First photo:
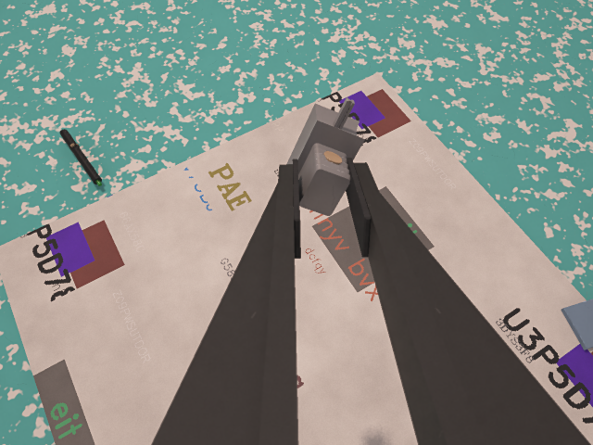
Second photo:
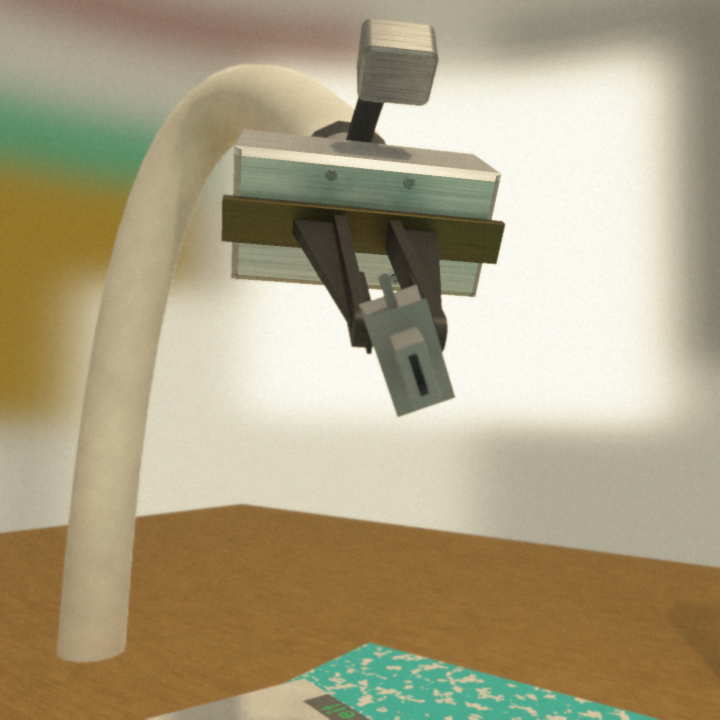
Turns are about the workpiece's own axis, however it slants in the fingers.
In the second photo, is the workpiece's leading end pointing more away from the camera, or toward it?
toward
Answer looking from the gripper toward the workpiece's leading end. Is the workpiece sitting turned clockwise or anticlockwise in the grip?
clockwise
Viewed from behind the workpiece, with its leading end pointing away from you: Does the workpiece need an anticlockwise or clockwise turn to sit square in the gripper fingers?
anticlockwise
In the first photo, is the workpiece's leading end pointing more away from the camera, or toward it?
away
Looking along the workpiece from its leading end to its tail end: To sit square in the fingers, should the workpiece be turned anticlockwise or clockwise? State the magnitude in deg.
clockwise, 24.1°
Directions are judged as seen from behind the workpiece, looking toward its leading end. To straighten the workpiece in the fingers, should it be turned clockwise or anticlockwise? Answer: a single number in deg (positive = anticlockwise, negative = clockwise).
+24.1
